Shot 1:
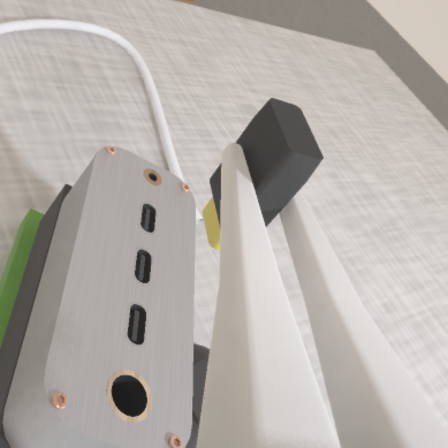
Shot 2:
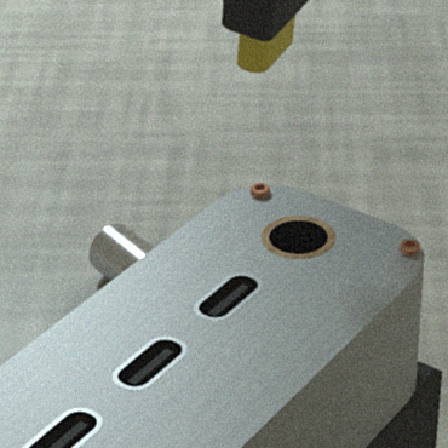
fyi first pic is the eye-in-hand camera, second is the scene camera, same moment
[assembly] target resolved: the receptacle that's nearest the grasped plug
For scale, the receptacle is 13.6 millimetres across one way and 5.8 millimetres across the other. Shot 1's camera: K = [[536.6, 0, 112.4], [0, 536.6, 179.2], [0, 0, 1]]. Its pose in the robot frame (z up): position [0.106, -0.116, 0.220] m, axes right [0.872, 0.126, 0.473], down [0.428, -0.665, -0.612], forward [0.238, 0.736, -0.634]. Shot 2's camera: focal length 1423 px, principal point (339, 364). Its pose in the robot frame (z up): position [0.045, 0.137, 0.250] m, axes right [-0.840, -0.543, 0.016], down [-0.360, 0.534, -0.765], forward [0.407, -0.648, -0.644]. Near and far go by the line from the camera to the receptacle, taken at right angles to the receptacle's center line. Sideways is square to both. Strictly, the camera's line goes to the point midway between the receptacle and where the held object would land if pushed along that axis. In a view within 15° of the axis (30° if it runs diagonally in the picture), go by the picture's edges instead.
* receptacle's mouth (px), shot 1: (137, 324)
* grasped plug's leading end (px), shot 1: (214, 229)
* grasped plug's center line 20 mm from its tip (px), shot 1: (259, 172)
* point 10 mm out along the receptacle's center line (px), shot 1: (154, 308)
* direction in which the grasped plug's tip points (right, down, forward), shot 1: [-0.36, 0.67, 0.65]
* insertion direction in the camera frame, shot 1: [-0.47, 0.61, 0.63]
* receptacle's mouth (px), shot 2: (228, 296)
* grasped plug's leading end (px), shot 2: (264, 52)
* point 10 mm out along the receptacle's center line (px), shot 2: (226, 251)
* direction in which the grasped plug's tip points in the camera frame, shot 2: [-0.12, 0.71, 0.70]
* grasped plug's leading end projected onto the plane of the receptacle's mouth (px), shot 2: (269, 303)
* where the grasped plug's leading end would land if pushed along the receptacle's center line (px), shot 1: (114, 322)

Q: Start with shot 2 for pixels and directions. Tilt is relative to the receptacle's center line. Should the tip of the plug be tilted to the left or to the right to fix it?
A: The tip should be tilted to the right.

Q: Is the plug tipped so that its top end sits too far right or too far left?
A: right

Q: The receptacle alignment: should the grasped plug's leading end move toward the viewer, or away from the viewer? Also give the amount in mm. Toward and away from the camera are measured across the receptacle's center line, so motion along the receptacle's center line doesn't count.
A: away, 2 mm

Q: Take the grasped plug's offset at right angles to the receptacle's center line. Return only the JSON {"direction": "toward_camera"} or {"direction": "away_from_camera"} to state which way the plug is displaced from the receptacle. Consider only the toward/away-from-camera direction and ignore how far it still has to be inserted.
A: {"direction": "toward_camera"}

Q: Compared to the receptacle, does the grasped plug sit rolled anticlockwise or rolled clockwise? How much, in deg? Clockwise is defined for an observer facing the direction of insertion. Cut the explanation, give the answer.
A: anticlockwise, 10°

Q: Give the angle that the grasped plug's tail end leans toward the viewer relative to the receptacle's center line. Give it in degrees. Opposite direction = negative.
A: 5

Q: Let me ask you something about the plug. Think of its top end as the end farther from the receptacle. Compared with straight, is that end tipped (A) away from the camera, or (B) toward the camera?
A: B
